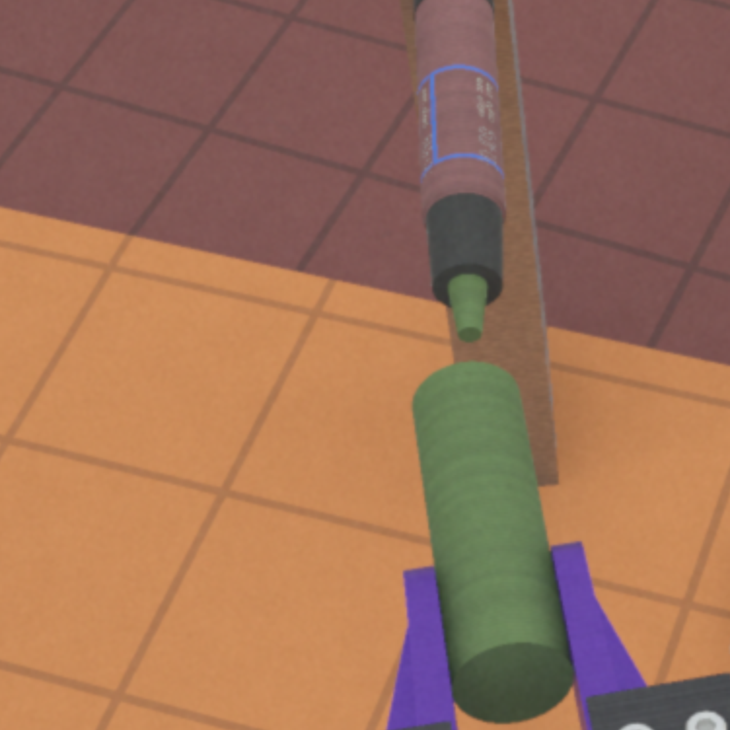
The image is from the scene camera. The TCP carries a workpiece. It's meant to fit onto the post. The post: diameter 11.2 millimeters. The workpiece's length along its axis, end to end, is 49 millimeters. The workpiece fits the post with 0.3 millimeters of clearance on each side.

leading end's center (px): [465, 400]
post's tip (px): [469, 334]
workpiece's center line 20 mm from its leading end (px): [483, 507]
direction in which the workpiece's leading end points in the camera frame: [-0.17, -0.61, 0.77]
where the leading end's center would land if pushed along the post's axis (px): [462, 329]
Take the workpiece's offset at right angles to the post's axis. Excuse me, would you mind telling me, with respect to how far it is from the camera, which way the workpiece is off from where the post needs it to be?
Too near the camera
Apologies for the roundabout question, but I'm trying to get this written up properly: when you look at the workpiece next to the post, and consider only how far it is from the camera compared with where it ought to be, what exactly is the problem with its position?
It's too close to the camera
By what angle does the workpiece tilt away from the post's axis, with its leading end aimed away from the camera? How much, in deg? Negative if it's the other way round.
8
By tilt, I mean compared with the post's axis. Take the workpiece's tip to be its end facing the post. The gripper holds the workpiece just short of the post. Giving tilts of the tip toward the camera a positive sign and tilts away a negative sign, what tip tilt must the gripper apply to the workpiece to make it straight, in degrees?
+8°
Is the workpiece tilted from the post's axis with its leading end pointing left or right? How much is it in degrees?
5 degrees left
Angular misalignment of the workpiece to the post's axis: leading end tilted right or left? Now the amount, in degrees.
5 degrees left
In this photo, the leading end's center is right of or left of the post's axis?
left
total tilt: 9 degrees
